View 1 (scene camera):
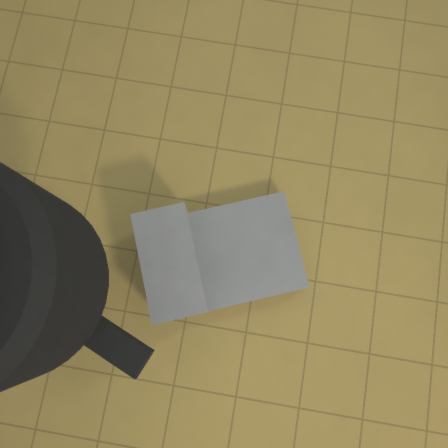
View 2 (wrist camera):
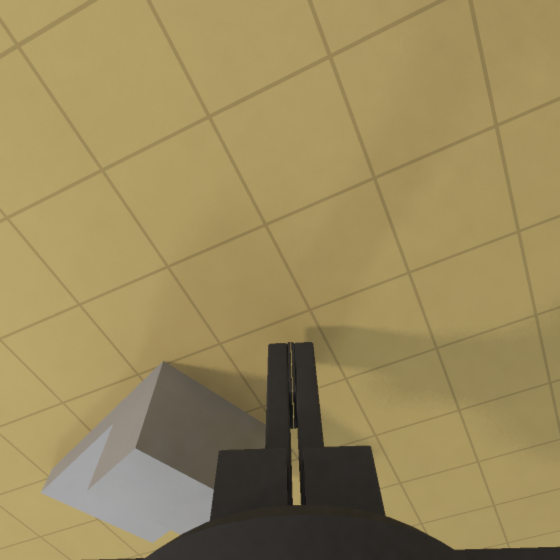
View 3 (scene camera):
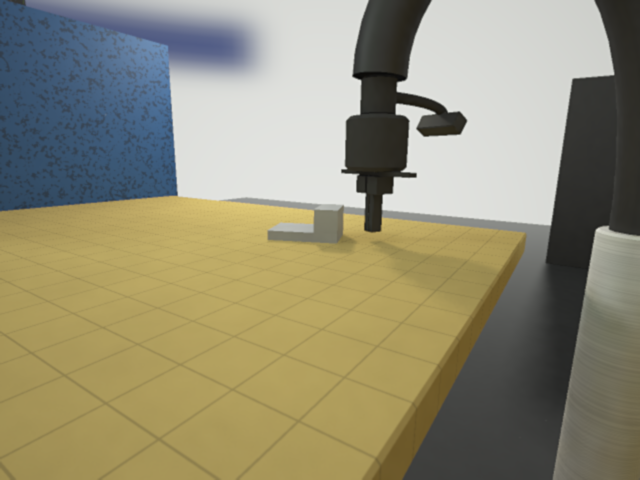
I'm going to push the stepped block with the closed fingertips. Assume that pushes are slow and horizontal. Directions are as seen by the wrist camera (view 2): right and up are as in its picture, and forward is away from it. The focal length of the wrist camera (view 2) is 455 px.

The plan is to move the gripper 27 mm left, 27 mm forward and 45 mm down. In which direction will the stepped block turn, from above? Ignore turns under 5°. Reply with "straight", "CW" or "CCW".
CW
